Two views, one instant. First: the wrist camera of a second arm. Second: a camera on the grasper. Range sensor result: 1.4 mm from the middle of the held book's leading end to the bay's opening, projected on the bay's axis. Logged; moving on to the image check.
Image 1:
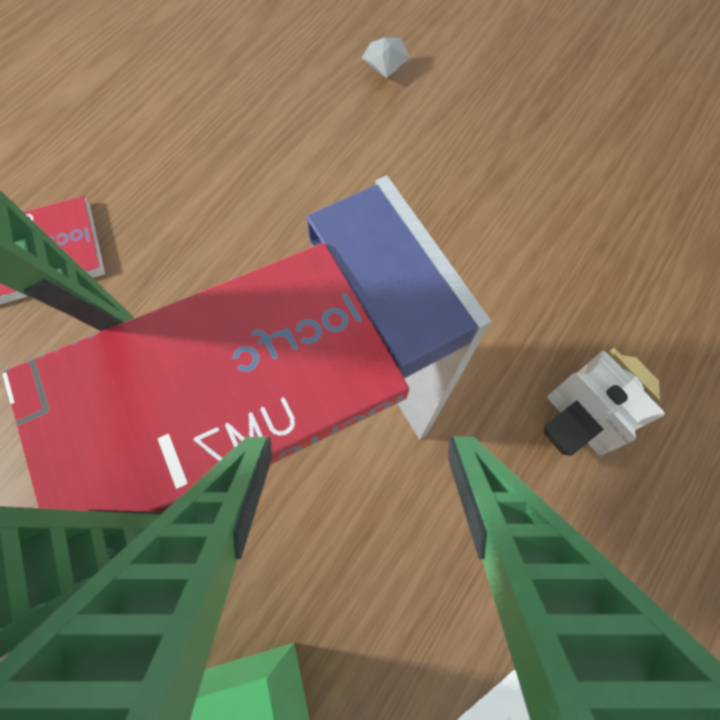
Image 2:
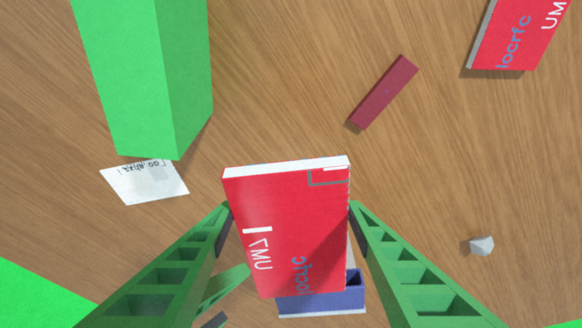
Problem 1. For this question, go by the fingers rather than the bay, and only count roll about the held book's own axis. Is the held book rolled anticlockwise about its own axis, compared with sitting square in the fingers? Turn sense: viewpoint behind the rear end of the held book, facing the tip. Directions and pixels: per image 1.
Yes

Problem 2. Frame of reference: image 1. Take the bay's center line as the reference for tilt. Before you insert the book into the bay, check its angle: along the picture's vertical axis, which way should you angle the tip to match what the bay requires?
Up

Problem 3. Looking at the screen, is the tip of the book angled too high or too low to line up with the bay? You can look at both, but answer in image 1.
Too low

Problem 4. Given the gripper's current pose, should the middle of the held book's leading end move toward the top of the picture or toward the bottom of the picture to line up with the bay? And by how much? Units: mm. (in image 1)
Up, 7.3 mm

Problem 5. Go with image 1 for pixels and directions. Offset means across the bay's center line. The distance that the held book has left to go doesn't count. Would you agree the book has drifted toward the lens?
Yes

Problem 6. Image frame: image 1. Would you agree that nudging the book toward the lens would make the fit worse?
Yes

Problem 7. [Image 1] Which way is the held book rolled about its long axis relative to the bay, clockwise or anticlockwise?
Anticlockwise

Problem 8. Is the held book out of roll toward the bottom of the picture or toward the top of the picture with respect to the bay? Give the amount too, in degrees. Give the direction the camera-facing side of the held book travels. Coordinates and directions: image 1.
Up, 3 deg
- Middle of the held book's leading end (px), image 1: [363, 317]
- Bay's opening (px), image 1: [350, 297]
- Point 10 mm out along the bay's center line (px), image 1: [323, 311]
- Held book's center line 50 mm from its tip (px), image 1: [206, 386]
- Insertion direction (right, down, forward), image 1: [0.87, -0.45, 0.20]
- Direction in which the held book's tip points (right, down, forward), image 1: [0.89, -0.41, 0.21]
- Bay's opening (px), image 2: [317, 280]
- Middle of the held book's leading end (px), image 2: [301, 288]
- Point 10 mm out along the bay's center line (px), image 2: [315, 271]
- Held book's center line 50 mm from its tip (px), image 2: [294, 238]
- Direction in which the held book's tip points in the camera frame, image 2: [0.10, 0.82, 0.57]
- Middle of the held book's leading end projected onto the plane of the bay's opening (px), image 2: [302, 289]
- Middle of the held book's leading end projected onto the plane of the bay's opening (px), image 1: [367, 315]

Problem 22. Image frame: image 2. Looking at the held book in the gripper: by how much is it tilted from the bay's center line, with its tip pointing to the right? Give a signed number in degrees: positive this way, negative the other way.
-2

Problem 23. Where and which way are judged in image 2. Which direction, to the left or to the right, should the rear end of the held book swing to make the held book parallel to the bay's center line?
Left

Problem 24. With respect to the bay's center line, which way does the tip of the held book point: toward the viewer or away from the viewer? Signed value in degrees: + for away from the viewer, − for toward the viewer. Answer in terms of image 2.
2

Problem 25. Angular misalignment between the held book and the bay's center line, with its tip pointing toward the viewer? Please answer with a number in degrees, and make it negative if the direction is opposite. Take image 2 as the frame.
-2
